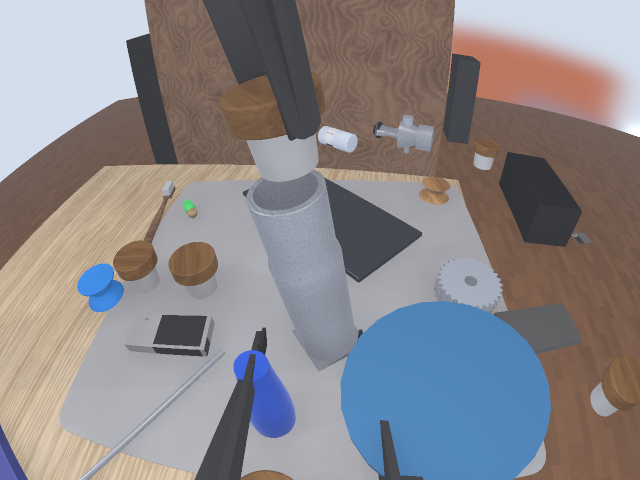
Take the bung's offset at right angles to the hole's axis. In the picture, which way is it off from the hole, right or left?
right
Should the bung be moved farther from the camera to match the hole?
No
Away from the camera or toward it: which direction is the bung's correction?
Toward the camera.
